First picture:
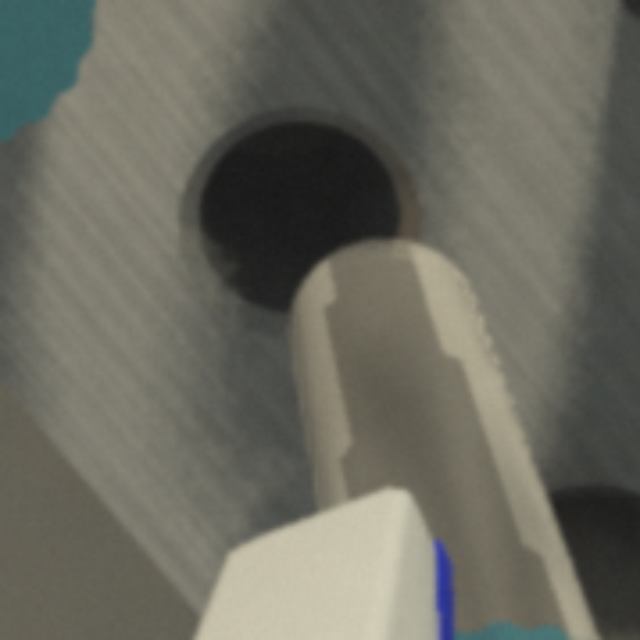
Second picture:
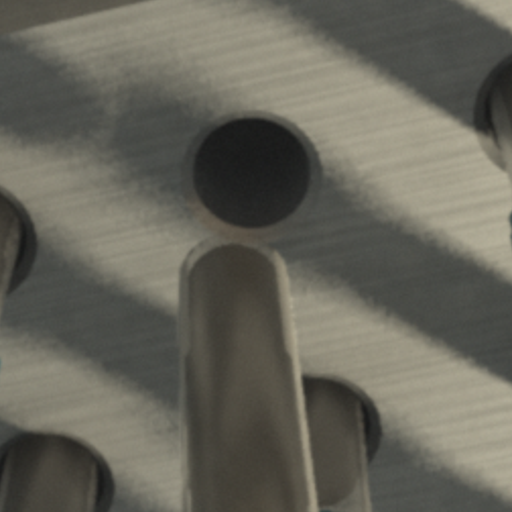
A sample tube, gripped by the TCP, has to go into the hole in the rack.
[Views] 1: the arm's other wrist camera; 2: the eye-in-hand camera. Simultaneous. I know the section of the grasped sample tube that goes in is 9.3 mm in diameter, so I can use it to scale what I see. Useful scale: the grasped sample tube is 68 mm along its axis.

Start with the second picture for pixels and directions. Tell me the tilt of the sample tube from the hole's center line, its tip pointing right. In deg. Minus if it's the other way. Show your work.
Tip at [232, 278]
30 mm back along its center line: [246, 465]
If it were straight, that would be at [226, 457]
The difference has a component of 19.7 px right
At about 14.15 px/mm, that's 19.7 / 14.15 = 1.4 mm
Its rear end leans asin(1.4 / 30) = 3° that way, so its tip points left
Final answer: -3
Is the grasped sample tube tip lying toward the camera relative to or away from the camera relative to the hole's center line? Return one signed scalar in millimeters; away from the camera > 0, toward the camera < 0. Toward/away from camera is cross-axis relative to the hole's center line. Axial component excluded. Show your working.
The second picture: tip at [232, 278], hole at [251, 178]
The first picture: tip at [383, 326], hole at [300, 224]
Let g be the gap along the axis, d the offset away from the second picture's camera, and s the offset to the right in the second picture
s ≈ -1.4 mm
In the second picture it looks 8.3 mm out along the axis: 0.37 g + 0.93 d + 0.01 s = 8.3
In the first picture it looks 5.5 mm out along the axis: 0.31 g - 0.21 d - 0.93 s = 5.5
Solving: g = 15.4 mm, d = 2.8 mm
Final answer: +2.8
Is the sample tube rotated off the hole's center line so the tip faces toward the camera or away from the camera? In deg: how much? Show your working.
Tip at [232, 278]
30 mm back along its center line: [246, 465]
If it were straight, that would be at [226, 457]
The difference has a component of 7.9 px away from the camera
At about 12.31 px/mm, that's 7.9 / 12.31 = 0.6 mm
Its rear end leans asin(0.6 / 30) = 1° that way, so its tip points toward the camera
Final answer: toward, 1°
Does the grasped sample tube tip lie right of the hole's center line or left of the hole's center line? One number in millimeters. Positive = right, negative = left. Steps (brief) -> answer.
Tip at [232, 278], hole at [251, 178]
Gap along the axis ≈ 15.2 mm
Pushed straight in, it lands at [234, 207]
Its miss has a component of 15.9 px left
Scale that way ≈ 11.1 px/mm
Offset = 15.9 / 11.1 = 1.4 mm
Final answer: -1.4
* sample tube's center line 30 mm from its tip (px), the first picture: [440, 539]
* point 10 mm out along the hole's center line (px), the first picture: [310, 287]
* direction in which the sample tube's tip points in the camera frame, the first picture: [-0.09, -0.33, 0.94]
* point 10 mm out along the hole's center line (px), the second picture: [250, 222]
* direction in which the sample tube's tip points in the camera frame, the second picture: [-0.05, -0.52, 0.85]
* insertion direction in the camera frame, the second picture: [0.00, -0.50, 0.87]
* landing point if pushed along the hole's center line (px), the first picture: [361, 228]
